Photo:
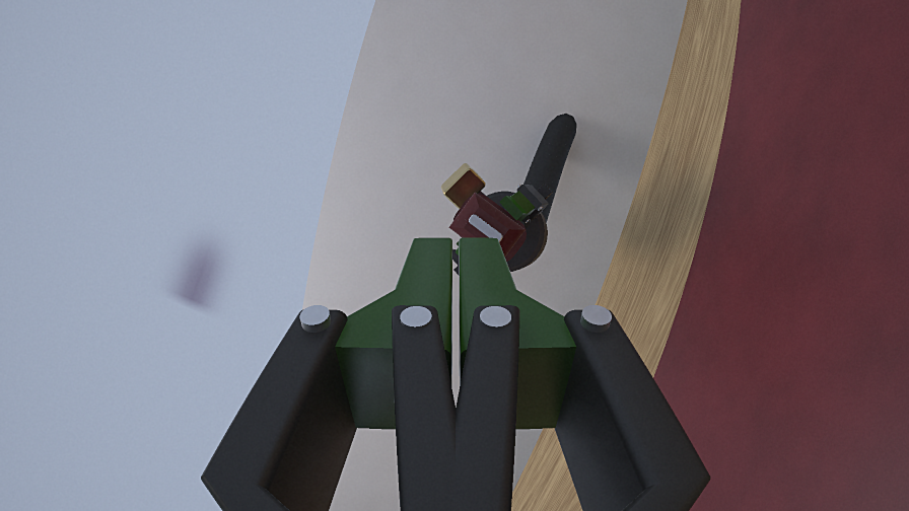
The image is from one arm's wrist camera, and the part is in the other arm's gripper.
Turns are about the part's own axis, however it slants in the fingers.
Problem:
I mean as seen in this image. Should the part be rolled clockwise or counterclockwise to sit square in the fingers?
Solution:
clockwise
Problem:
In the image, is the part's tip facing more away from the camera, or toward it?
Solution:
toward
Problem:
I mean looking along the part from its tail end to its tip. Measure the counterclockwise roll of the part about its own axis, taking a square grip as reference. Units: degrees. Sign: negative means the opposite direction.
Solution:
-10
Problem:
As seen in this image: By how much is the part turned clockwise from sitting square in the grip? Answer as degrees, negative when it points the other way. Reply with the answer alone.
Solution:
-10
